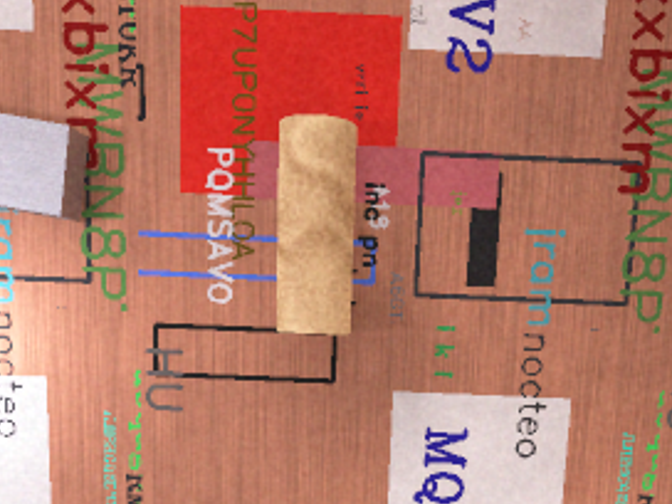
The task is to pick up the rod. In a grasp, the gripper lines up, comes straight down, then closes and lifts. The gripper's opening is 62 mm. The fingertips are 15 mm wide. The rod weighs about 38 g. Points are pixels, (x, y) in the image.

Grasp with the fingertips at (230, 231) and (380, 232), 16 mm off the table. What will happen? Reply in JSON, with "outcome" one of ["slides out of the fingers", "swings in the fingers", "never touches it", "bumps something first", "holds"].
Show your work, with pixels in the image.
Way in: clear.
The fingers overlap it by 15 mm from their tips.
Width at the pads: 30 mm
Once gripped, the pads press on it head-on.
Weight: about 38 g
Center of mass: (315, 231), 0 mm horizontally from the middle of where it's gripped
The pads can hold that.
Answer: {"outcome": "holds"}
